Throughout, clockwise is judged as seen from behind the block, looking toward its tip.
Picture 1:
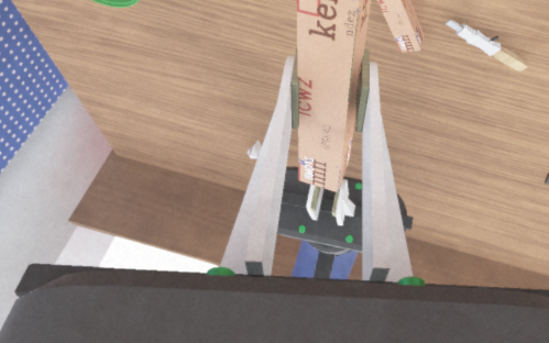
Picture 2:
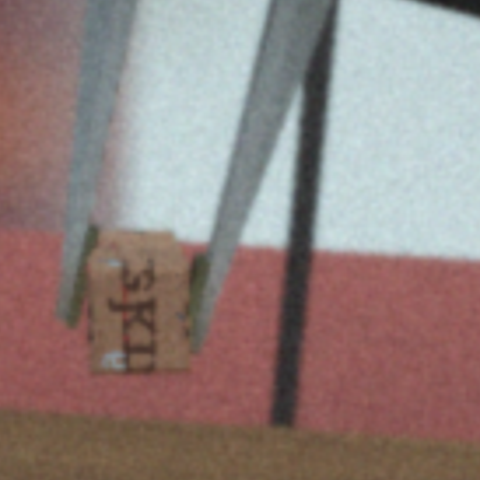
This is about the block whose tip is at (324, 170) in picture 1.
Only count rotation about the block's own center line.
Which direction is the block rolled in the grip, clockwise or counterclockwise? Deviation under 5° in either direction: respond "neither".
clockwise
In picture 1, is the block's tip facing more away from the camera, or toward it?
away
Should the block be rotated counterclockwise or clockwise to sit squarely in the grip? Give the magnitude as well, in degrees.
counterclockwise, 15°
